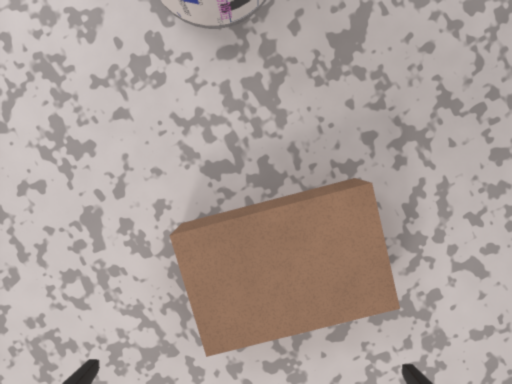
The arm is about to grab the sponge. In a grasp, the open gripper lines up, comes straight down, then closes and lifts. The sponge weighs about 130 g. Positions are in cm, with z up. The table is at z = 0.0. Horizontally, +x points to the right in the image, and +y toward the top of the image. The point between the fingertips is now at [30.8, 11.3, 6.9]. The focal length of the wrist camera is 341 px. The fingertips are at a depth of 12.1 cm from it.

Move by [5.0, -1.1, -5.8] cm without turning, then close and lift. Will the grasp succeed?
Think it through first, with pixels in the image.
Open fingertips: [245, 314] and [447, 317]
Their height above the table: 1.1 cm
Way in: a finger hits the sponge at [243, 325].
Answer: No.
